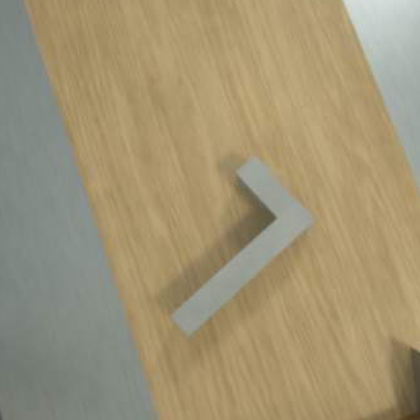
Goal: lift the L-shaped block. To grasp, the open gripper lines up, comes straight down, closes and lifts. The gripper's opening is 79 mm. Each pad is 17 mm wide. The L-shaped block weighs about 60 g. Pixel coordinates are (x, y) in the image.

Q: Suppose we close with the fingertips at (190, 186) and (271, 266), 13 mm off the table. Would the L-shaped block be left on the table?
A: No.
